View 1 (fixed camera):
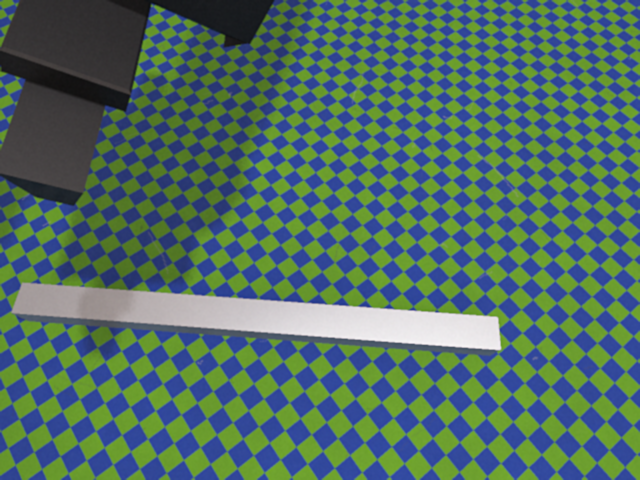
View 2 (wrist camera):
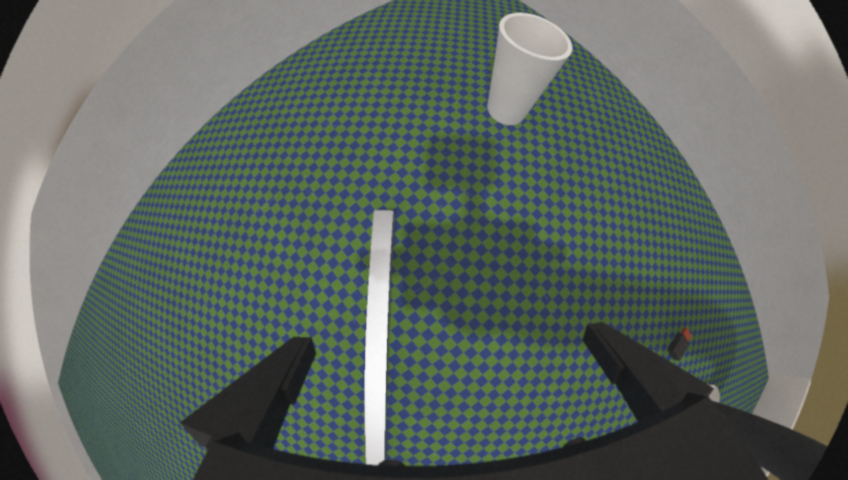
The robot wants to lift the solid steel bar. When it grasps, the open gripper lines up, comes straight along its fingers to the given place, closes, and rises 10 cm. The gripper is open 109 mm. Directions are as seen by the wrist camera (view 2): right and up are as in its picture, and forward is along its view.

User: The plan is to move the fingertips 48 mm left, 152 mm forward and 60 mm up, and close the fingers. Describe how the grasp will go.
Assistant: It swings in the fingers, since they grip too far from its center of mass.

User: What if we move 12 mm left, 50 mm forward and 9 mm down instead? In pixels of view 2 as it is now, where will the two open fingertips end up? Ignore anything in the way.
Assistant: (328, 328) and (518, 323)

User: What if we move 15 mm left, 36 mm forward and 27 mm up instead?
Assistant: (310, 267) and (525, 261)
